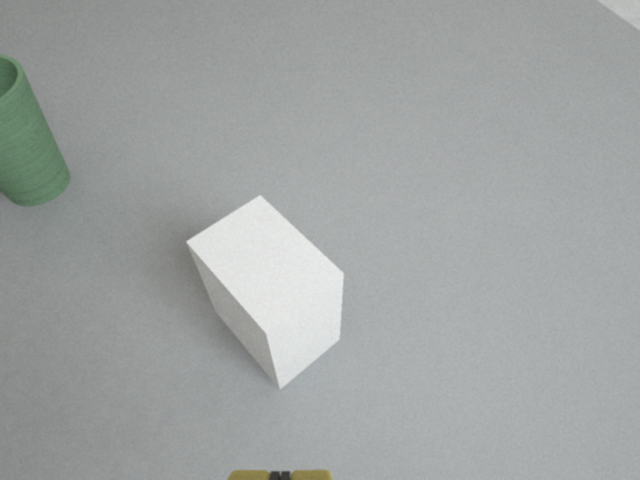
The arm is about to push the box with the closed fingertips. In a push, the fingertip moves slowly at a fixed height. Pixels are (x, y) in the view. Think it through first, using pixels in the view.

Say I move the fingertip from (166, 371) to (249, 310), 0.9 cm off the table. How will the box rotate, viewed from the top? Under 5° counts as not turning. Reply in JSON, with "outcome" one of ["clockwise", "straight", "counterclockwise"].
Center of mass: (270, 295)
Looking along the push, its line passes 1.6 cm left of the center of mass.
Pushing on the left turns it clockwise.
Answer: {"outcome": "clockwise"}
